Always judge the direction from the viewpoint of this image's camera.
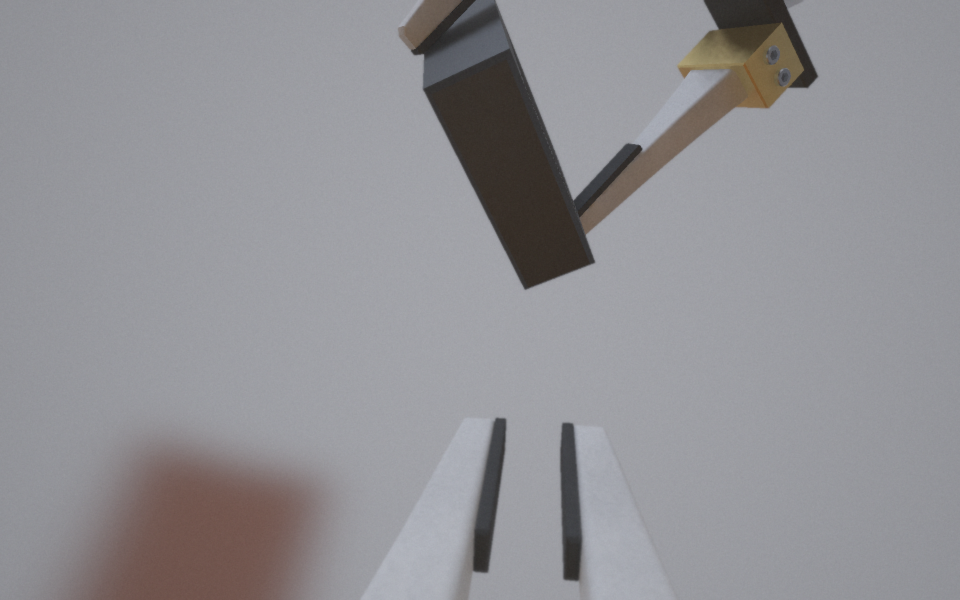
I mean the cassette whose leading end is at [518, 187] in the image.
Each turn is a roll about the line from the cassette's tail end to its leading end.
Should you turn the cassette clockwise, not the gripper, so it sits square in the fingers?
No

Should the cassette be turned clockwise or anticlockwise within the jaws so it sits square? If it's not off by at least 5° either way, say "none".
Anticlockwise

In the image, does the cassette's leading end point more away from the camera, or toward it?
Toward
